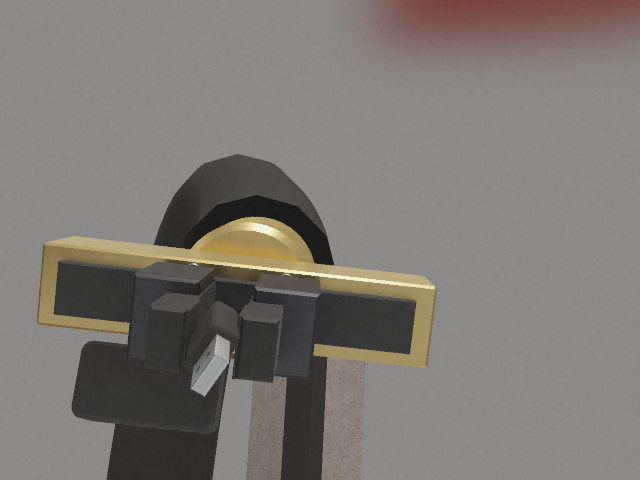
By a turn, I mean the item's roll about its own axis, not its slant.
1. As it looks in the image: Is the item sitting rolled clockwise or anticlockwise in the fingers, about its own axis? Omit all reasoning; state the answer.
clockwise

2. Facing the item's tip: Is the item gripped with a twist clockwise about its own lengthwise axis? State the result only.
yes

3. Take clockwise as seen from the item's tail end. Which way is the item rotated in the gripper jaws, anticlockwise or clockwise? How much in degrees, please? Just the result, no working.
anticlockwise, 28°
